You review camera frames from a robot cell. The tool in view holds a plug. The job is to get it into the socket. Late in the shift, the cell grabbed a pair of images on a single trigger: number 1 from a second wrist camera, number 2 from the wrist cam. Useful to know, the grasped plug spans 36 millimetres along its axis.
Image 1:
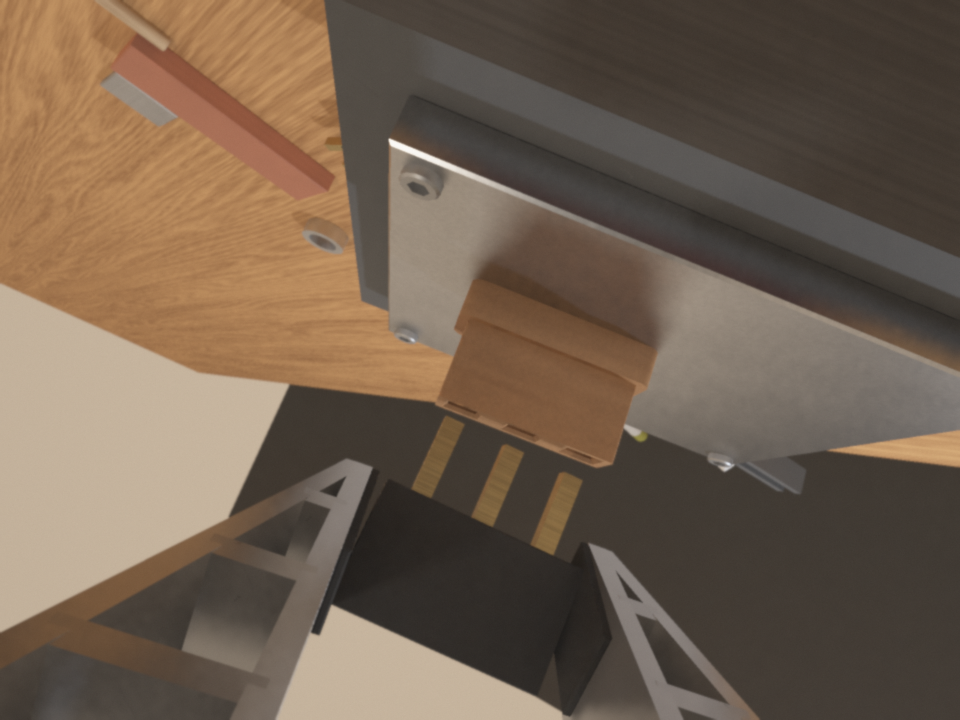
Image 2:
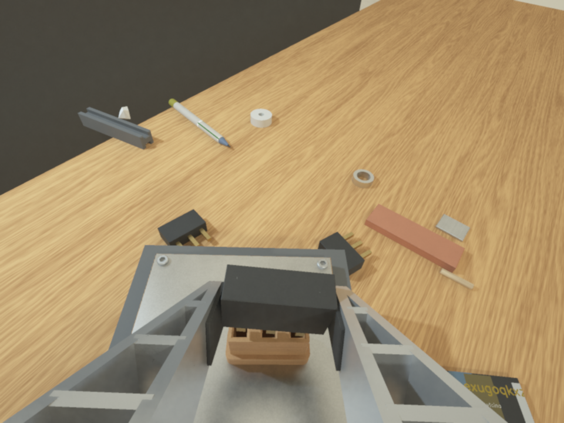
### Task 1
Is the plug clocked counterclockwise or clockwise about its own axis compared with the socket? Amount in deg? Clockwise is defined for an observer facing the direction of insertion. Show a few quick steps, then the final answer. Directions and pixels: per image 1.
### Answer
Across its leading end, its midline runs from [445, 417] to [579, 480]
Matched to the socket, that would run from [445, 417] to [580, 480]
So it's rolled about 2° clockwise
Final answer: Clockwise, 2 degrees
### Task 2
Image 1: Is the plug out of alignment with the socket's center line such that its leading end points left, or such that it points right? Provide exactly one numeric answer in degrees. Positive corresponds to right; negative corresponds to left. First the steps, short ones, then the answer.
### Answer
Leading end at [512, 449]
30 mm back along its center line: [444, 608]
If it were straight, that would be at [455, 612]
The difference has a component of 11.5 px left
At about 5.84 px/mm, that's 11.5 / 5.84 = 2.0 mm
Its back end leans asin(2.0 / 30) = 4° that way, so its leading end points right
Final answer: 4
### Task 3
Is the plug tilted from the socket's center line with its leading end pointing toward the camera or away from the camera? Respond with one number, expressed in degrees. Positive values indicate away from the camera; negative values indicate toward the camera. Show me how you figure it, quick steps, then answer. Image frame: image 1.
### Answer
Leading end at [512, 449]
30 mm back along its center line: [444, 608]
If it were straight, that would be at [455, 612]
The difference has a component of 0.2 px toward the camera
At about 0.56 px/mm, that's 0.2 / 0.56 = 0.4 mm
Its back end leans asin(0.4 / 30) = 1° that way, so its leading end points away from the camera
Final answer: 1
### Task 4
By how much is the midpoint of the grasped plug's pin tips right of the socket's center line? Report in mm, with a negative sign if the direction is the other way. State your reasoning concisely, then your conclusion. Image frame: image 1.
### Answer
Leading end at [512, 449], socket at [521, 433]
Gap along the axis ≈ 3.5 mm
Pushed straight in, it lands at [519, 431]
Its miss has a component of 2.4 px left
Scale that way ≈ 5.39 px/mm
Offset = 2.4 / 5.39 = 0.4 mm
Final answer: -0.4
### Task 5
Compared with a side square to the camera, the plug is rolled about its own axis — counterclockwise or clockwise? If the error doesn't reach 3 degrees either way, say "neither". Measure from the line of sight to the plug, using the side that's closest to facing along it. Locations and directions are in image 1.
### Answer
Clockwise
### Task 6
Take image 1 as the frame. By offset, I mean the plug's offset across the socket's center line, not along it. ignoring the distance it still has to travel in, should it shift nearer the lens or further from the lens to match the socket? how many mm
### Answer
further from the lens, 1.2 mm
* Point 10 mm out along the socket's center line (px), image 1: [503, 484]
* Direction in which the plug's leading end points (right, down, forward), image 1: [0.41, -0.87, 0.27]
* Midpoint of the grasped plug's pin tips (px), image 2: [270, 329]
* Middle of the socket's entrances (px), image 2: [269, 330]
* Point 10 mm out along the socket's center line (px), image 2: [269, 320]
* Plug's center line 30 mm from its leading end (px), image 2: [278, 294]
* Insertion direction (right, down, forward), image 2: [-0.06, 0.67, 0.74]
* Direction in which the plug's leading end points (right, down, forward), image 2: [-0.12, 0.66, 0.74]
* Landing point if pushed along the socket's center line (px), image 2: [270, 332]
